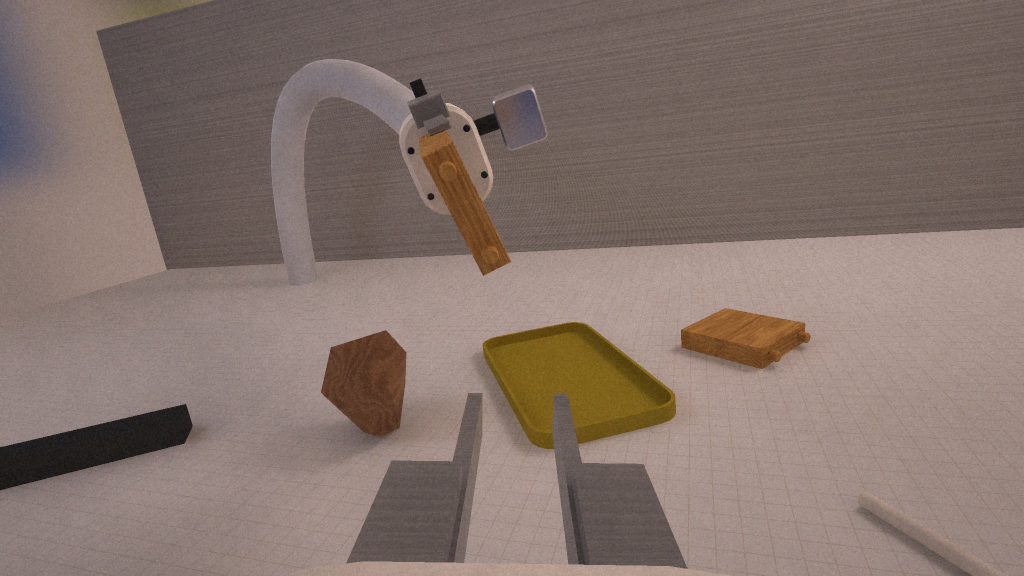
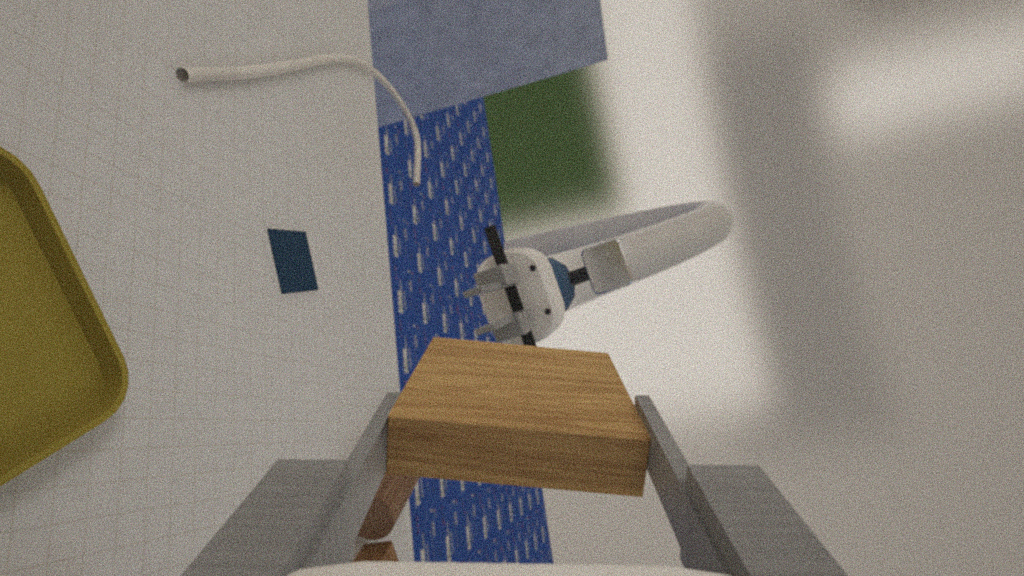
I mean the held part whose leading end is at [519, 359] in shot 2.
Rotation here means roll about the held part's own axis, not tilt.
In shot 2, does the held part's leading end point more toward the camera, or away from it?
away
